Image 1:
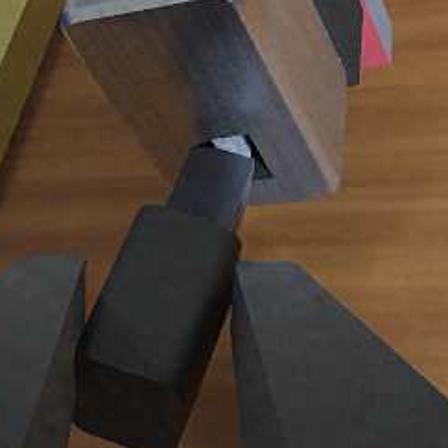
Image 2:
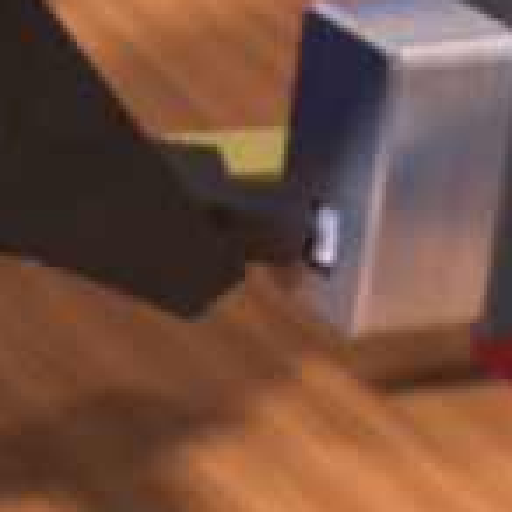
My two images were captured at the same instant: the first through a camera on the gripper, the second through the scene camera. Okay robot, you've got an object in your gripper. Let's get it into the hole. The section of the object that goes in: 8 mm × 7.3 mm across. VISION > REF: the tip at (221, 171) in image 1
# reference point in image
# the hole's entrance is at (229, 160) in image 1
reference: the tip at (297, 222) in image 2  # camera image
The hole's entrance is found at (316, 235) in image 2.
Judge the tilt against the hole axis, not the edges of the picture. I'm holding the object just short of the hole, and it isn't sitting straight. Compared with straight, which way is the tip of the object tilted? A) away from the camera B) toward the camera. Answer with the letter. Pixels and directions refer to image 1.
A

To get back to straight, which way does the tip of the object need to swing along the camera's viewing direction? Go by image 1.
Toward the camera

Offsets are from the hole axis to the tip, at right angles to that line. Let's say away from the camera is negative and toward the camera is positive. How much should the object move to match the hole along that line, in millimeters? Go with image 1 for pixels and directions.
-2 mm
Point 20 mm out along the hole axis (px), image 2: (170, 251)
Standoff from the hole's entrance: 3 mm
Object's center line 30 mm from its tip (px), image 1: (128, 396)
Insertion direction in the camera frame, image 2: [0.93, -0.12, 0.34]

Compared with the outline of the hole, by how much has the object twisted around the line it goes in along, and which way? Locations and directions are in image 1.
Clockwise, 25°.
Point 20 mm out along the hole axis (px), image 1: (207, 314)

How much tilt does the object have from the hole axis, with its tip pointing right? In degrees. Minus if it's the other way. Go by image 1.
11
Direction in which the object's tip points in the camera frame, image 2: [0.96, 0.07, 0.28]
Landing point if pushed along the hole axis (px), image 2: (318, 220)
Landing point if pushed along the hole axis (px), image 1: (224, 151)
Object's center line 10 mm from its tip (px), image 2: (221, 215)
